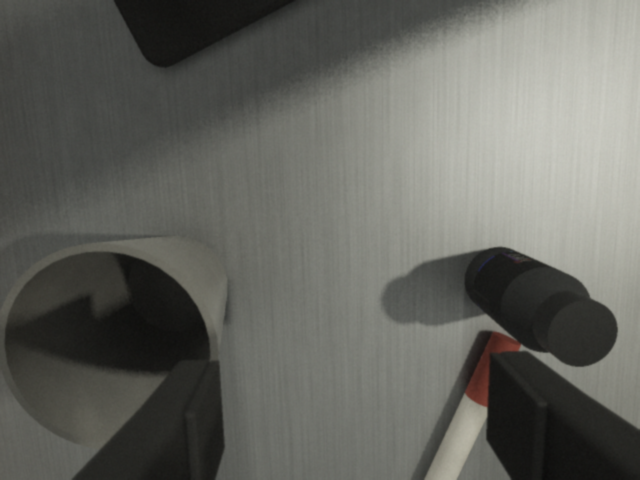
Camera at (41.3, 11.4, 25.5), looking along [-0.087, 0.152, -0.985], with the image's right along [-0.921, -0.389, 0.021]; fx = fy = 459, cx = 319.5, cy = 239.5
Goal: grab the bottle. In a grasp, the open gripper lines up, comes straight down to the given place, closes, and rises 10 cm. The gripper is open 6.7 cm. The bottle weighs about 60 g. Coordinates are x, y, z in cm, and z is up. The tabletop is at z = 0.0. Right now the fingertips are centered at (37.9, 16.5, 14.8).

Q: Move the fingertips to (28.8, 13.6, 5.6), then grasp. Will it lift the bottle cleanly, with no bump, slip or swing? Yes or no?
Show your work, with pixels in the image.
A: Open fingertips: (469, 313) and (614, 309)
Their height above the table: 5.6 cm
Way in: clear.
The fingers overlap it by 2.9 cm from their tips.
Width at the pads: 3.7 cm
Once gripped, the pads press on it head-on.
Weight: about 60 g
Center of mass: (528, 298), 0.0 cm horizontally from the middle of where it's gripped
The pads can hold that.
Answer: Yes

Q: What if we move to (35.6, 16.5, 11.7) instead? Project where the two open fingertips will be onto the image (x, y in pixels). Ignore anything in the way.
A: (307, 379) and (514, 373)

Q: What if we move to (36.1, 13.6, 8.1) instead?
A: (323, 266) and (495, 261)

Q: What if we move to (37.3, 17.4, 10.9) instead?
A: (251, 374) and (449, 368)

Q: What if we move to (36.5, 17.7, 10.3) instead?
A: (271, 380) and (459, 374)

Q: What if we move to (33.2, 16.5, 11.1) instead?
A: (372, 396) and (568, 390)

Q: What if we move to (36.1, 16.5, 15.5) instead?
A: (287, 447) and (566, 438)
